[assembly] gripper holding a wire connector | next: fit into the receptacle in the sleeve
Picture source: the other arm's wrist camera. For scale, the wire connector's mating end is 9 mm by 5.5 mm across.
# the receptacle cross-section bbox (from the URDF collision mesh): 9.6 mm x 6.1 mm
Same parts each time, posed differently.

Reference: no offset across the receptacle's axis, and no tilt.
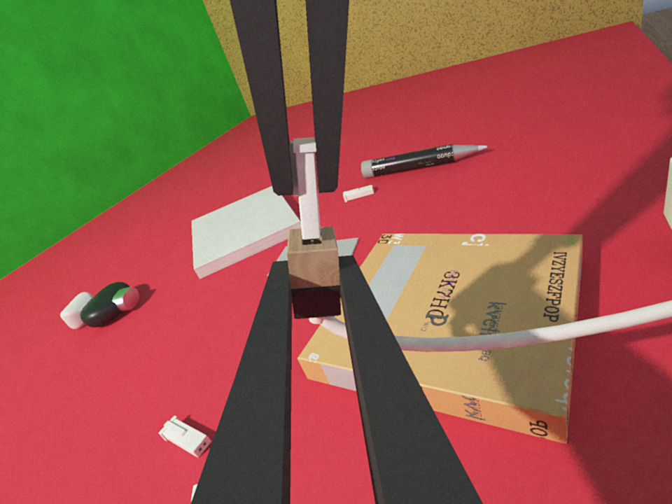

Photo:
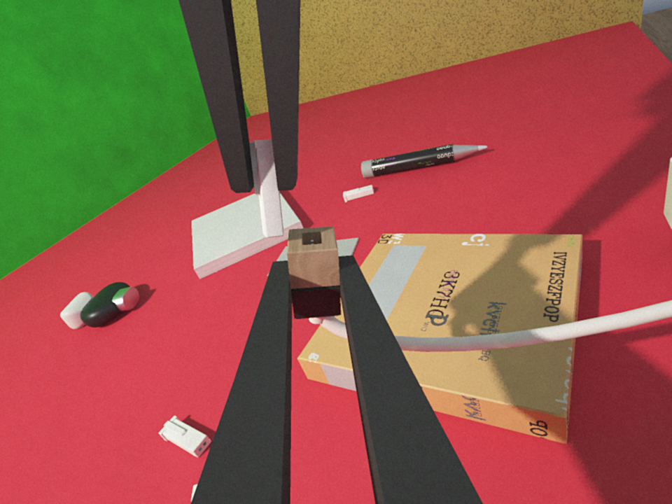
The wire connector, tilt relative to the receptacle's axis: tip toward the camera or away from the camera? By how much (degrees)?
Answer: Toward, 14°
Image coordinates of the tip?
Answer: (273, 235)
